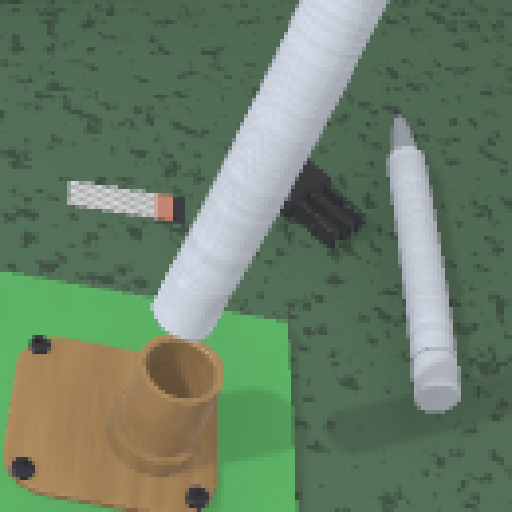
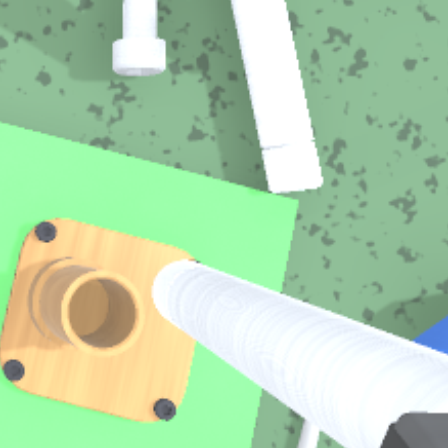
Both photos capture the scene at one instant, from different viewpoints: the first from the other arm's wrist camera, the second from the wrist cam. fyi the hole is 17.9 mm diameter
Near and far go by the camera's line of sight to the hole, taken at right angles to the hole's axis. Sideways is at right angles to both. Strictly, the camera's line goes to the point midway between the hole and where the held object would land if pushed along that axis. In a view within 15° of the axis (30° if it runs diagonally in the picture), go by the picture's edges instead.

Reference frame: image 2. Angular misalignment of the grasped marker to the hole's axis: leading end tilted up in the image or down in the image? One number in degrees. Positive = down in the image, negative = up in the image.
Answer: -5.3
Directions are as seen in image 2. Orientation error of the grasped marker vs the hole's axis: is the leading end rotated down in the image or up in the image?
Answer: Up
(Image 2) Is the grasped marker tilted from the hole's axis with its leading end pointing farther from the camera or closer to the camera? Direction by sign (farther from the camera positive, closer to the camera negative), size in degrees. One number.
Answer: 8.2
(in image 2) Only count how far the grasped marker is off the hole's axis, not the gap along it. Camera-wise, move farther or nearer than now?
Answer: Nearer
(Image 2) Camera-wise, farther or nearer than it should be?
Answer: Farther
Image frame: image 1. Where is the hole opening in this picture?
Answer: (181, 367)
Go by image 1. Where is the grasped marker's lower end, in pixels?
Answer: (180, 318)
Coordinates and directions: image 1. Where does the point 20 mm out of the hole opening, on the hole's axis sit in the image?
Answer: (203, 314)
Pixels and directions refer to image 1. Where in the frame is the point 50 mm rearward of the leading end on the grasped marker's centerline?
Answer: (274, 141)
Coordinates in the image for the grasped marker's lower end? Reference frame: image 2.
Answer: (184, 292)
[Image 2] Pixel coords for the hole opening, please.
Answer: (102, 313)
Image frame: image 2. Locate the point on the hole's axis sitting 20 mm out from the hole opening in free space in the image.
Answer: (130, 323)
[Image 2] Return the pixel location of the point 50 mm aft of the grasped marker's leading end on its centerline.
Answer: (268, 336)
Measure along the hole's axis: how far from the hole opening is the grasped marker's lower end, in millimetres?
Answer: 28 mm
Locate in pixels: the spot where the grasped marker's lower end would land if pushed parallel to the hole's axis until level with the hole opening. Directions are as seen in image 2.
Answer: (138, 282)
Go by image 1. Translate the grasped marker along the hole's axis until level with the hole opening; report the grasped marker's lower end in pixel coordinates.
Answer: (151, 394)
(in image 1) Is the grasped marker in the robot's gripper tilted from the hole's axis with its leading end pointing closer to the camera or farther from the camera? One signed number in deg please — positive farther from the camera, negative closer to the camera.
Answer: -7.1
